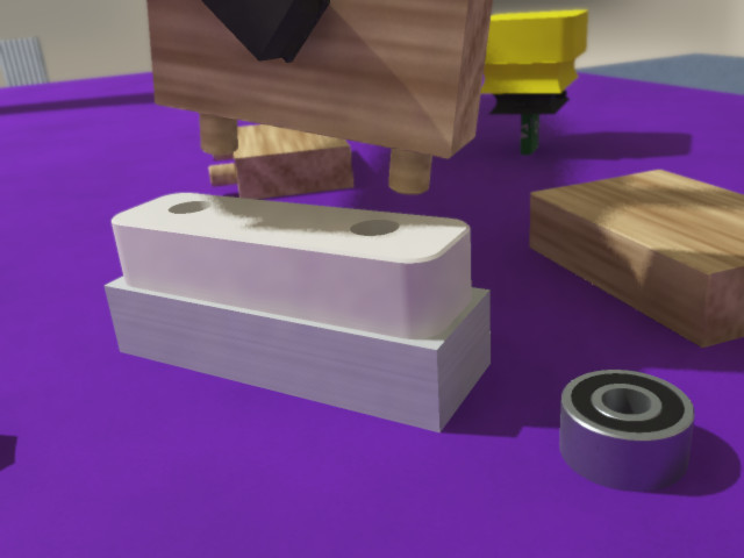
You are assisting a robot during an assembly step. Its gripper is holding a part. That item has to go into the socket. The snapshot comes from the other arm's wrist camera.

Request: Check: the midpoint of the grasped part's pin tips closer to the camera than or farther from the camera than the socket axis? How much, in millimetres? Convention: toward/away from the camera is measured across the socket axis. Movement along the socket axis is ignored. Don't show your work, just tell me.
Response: Farther, 12.2 mm
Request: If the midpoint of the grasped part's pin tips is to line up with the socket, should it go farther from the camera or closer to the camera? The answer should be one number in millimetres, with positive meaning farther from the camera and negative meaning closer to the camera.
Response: -12.2
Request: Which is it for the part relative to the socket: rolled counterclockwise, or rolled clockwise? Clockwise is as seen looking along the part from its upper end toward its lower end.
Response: Counterclockwise
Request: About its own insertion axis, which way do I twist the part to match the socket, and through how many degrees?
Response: Clockwise, through 5 degrees.
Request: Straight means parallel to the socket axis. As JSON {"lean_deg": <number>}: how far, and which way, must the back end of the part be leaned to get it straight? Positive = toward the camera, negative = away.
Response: {"lean_deg": -5}
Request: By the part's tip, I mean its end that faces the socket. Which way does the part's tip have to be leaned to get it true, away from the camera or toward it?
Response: Toward
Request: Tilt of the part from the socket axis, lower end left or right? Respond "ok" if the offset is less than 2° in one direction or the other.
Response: Left
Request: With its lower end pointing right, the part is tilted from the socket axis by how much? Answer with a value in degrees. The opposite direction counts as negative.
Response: -7
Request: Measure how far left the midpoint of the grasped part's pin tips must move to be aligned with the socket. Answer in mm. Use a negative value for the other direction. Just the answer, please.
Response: 8.4
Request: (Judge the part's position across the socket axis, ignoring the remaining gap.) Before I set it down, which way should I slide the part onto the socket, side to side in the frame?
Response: Left
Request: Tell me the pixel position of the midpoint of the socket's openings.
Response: [275, 216]
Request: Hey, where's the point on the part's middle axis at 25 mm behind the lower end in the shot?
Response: [311, 52]
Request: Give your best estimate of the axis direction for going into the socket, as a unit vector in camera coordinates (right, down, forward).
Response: [0.07, 0.92, 0.39]
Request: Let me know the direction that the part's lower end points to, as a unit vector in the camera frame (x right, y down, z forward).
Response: [-0.06, 0.89, 0.46]
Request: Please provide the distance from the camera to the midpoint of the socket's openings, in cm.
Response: 14.8 cm
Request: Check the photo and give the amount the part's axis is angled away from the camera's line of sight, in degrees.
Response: 72°
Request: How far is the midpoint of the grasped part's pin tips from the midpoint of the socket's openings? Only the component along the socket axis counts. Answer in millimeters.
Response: 6.5 mm
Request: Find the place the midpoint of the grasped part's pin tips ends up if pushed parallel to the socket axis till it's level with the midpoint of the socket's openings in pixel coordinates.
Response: [312, 196]
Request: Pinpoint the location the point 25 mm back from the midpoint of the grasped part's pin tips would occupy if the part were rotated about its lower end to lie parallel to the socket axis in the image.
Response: [296, 51]
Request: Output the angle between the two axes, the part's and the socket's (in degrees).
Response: 9°
